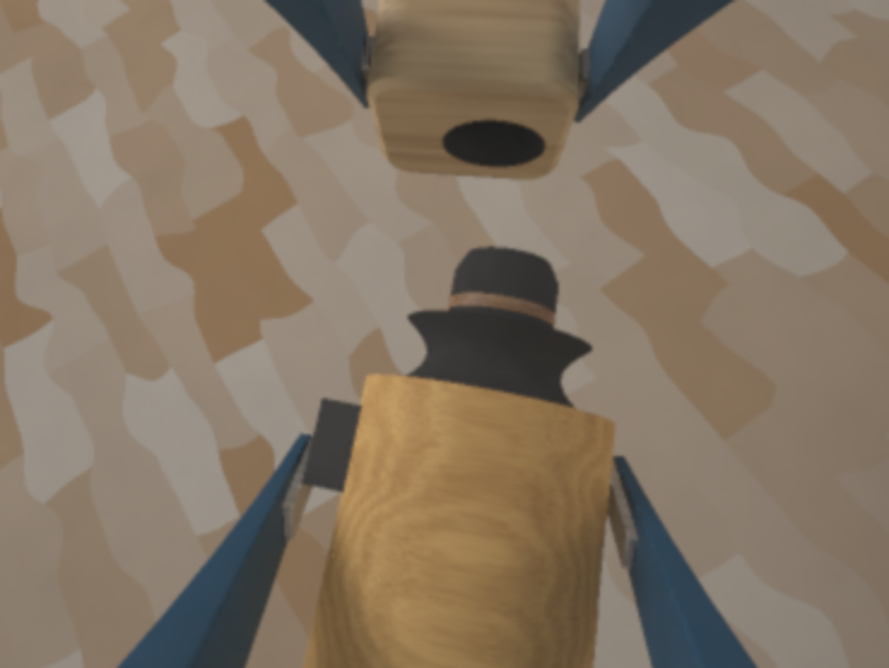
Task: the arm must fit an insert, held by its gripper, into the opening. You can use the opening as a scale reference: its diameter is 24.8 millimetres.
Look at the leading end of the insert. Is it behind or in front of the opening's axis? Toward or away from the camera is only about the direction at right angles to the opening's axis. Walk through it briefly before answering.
Tip at x=509, y=261, opening at x=493, y=145
Gap along the axis ≈ 26.7 mm
Pushed straight in, it lands at x=515, y=157
Its miss has a component of 11.1 px away from the viewer
Scale that way ≈ 1.84 px/mm
Offset = 11.1 / 1.84 = 6.0 mm
=> behind
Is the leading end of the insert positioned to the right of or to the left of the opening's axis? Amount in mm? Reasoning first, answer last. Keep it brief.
Tip at x=509, y=261, opening at x=493, y=145
Gap along the axis ≈ 26.7 mm
Pushed straight in, it lands at x=515, y=157
Its miss has a component of 22.8 px to the right
Scale that way ≈ 4.15 px/mm
Offset = 22.8 / 4.15 = 5.5 mm
=> 5.5 mm right
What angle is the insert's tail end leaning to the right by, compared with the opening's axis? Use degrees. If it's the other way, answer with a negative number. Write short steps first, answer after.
Tip at x=509, y=261
50 mm back along its center line: x=474, y=485
If it were straight, that would be at x=495, y=488
The difference has a component of 21.7 px to the left
At about 4.8 px/mm, that's 21.7 / 4.8 = 4.5 mm
Its tail end leans asin(4.5 / 50) = 5° that way, so its tip points to the right
=> -5
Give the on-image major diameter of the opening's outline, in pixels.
104
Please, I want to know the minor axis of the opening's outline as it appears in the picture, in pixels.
47
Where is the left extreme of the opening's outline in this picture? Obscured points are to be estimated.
x=441, y=143
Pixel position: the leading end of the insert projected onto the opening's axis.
x=485, y=252
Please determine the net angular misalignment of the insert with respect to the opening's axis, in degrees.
5
